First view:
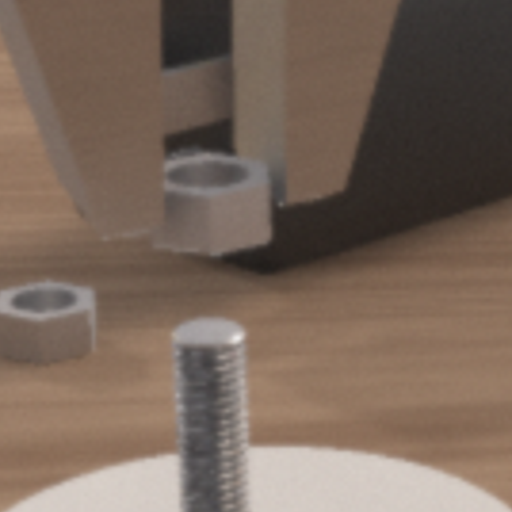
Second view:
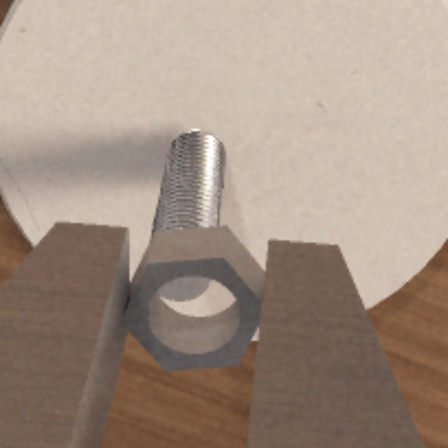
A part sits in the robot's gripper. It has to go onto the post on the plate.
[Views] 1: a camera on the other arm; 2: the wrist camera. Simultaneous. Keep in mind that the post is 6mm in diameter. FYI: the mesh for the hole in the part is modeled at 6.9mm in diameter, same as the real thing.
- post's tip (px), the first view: (208, 331)
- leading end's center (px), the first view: (210, 233)
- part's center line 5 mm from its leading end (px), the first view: (207, 175)
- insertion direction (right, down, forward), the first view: [-0.03, 0.93, 0.36]
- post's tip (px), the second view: (178, 273)
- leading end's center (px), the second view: (198, 279)
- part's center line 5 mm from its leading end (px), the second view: (194, 314)
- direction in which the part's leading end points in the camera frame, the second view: [-0.03, -0.40, 0.92]
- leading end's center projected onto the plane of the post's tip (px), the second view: (204, 236)
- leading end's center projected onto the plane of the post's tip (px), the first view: (213, 312)
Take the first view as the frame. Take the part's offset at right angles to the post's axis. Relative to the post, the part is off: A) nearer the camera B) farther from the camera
B
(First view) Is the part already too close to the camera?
No
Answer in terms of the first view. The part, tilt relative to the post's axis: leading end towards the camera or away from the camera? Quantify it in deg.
0°
